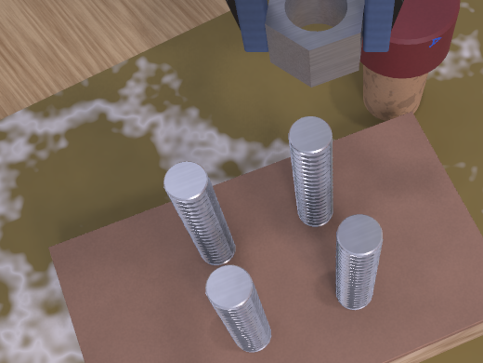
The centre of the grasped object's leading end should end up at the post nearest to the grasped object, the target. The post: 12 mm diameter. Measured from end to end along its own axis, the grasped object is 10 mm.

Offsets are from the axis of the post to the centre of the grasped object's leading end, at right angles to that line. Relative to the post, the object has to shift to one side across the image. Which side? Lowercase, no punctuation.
left

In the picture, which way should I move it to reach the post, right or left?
left

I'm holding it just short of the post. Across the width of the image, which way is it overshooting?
To the right.

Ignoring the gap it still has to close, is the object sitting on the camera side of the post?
No
